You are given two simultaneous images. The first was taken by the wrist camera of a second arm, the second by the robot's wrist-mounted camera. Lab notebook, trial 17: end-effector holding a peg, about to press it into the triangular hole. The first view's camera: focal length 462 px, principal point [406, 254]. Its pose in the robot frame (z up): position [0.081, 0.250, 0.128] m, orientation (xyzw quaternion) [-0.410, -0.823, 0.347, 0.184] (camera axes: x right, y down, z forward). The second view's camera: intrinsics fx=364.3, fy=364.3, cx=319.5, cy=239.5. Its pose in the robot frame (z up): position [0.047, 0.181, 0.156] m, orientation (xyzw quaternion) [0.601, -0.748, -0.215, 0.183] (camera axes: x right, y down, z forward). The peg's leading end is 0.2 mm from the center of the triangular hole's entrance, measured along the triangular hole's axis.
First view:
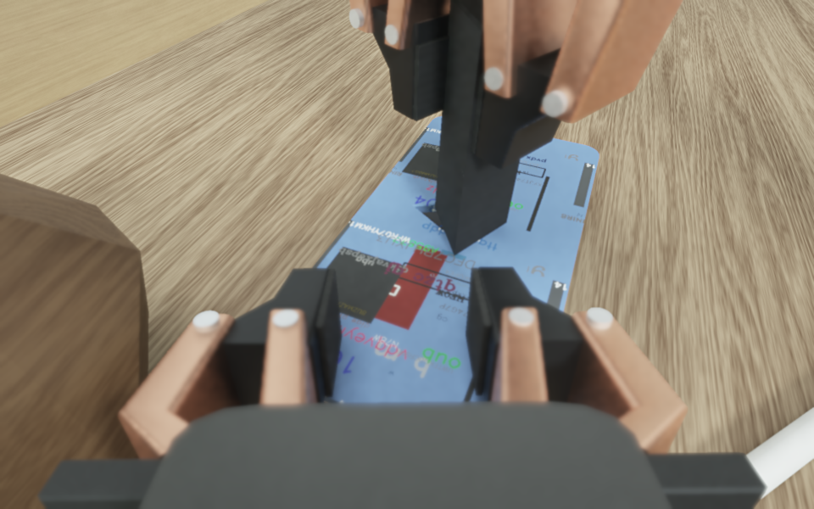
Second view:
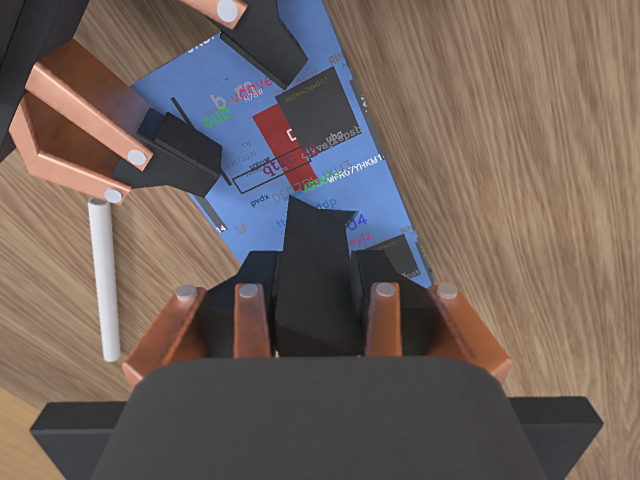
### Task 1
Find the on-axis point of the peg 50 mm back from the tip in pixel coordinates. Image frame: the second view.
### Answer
[307, 311]
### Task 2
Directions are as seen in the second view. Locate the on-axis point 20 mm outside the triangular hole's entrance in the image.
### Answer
[328, 254]
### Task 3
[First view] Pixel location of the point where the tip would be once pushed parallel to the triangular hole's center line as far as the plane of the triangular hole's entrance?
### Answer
[464, 229]
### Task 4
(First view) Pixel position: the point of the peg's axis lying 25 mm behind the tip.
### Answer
[474, 163]
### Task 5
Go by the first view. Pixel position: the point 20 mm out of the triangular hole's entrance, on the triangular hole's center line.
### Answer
[459, 165]
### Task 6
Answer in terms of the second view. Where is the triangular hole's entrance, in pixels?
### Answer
[326, 225]
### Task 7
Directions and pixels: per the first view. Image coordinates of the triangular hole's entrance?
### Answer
[453, 216]
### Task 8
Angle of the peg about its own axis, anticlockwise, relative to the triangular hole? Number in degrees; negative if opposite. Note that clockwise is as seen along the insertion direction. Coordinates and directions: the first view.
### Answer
-26
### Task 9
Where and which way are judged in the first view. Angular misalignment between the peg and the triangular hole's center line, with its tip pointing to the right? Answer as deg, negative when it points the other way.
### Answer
0
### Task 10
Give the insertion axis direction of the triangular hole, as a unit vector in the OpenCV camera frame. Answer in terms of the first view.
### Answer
[-0.02, 0.72, 0.69]
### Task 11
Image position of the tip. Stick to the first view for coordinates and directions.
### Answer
[464, 229]
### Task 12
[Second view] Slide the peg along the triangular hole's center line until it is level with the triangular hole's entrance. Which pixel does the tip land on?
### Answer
[308, 221]
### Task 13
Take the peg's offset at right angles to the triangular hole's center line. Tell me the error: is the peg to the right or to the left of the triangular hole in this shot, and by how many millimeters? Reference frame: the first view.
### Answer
To the right, 4.2 millimeters
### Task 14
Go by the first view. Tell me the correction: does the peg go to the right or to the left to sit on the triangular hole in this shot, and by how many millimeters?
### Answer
To the left, 4.2 millimeters
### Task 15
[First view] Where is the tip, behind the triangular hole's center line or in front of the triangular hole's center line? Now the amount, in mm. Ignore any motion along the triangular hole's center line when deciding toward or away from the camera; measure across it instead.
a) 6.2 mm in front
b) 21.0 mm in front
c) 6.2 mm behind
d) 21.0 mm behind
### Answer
a
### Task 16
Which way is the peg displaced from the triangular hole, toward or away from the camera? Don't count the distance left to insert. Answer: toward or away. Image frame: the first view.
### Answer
toward
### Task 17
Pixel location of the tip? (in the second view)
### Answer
[308, 221]
